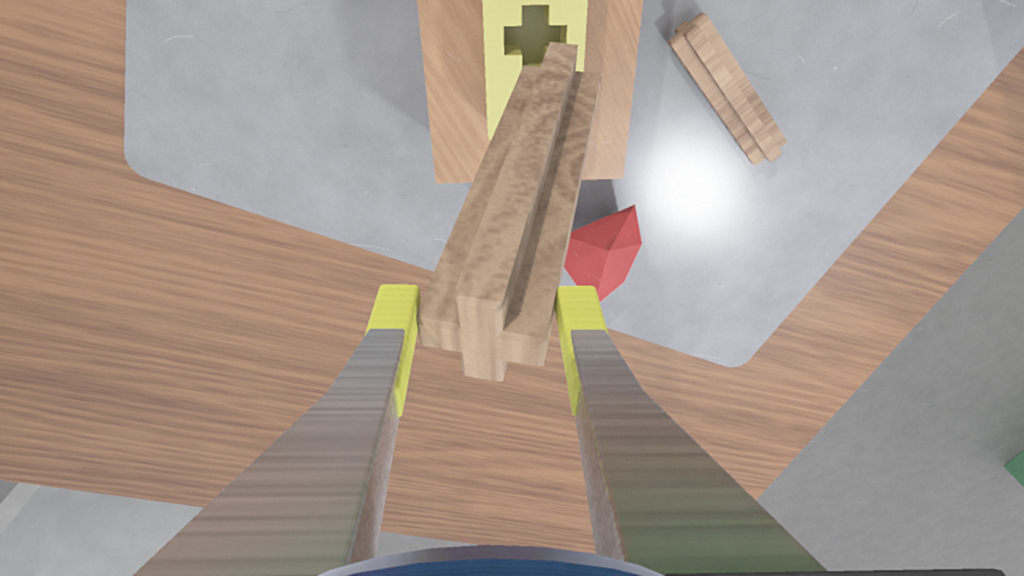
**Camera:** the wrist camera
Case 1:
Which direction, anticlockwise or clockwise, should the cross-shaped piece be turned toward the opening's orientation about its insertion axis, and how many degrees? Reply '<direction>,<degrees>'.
anticlockwise,3
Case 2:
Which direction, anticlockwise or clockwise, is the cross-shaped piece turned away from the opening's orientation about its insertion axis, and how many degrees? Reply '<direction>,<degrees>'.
clockwise,3
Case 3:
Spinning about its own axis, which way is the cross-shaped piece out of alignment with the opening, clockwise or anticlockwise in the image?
It's out clockwise.
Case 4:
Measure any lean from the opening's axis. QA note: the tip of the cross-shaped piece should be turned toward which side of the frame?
Left
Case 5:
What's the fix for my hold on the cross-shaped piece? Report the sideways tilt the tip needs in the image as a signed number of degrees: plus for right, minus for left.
-14°
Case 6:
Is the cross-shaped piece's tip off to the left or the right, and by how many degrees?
The right, 14°
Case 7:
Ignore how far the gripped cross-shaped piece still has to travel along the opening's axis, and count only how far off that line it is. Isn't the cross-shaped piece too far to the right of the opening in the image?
Yes
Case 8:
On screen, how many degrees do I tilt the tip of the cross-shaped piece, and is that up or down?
13°, down
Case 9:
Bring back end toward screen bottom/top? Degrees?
Toward screen top, 13°
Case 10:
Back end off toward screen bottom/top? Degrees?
Toward screen bottom, 13°
